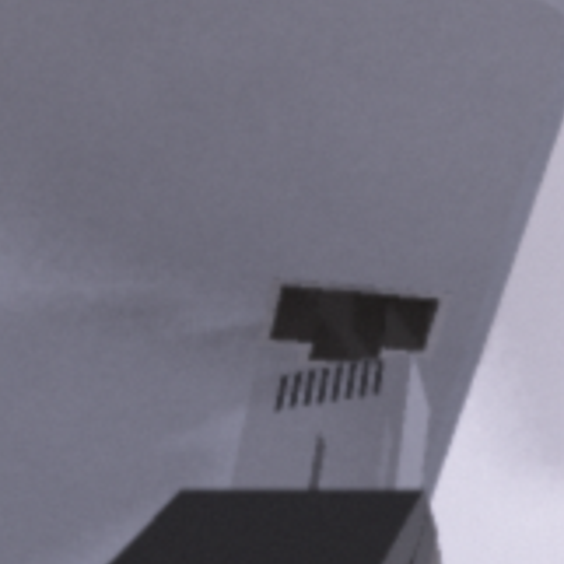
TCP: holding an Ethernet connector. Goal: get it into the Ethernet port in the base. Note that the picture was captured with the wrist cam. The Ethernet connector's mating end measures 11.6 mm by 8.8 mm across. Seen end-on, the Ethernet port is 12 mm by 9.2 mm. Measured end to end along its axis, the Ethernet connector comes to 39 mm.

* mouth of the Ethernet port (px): [355, 318]
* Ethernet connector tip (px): [343, 391]
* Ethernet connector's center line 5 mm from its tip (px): [335, 442]
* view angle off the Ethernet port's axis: 52°
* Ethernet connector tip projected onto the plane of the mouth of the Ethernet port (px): [353, 318]
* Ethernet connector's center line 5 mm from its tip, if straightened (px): [335, 447]

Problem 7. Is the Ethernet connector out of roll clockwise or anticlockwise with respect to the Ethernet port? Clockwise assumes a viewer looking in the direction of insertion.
anticlockwise

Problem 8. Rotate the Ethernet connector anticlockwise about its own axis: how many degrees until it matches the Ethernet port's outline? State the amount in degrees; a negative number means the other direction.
-22

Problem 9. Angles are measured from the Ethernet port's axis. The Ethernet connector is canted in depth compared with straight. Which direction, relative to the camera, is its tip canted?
Away from the camera

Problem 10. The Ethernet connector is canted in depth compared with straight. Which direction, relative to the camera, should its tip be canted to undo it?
Toward the camera

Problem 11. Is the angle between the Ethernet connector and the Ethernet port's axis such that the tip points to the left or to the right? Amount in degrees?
right, 1°

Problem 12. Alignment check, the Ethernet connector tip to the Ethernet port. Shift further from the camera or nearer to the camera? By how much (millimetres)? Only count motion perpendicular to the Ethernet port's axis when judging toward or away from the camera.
0.0 mm
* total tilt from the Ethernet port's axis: 6°
